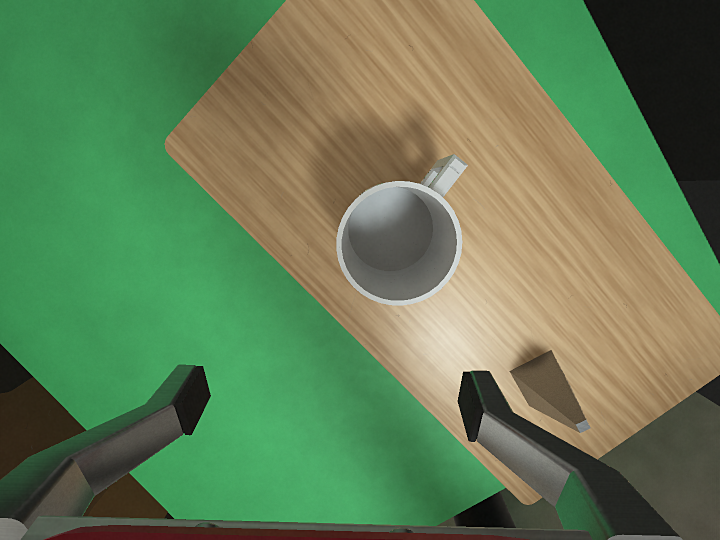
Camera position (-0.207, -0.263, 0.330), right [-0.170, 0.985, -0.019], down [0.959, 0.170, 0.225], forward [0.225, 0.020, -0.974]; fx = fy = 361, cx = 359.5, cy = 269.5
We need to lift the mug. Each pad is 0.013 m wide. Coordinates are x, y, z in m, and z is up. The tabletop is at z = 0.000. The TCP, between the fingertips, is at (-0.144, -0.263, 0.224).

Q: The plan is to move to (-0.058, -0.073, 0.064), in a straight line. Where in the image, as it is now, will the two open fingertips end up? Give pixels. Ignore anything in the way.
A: (511, 410) and (612, 412)

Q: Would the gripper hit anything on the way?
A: No

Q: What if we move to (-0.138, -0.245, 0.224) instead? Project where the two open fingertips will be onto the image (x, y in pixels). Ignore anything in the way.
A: (258, 406) and (506, 411)

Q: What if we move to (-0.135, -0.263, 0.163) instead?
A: (259, 332) and (424, 336)

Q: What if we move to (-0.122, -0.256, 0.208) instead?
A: (239, 415) and (454, 419)

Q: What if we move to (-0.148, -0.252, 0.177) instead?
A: (277, 321) and (459, 325)
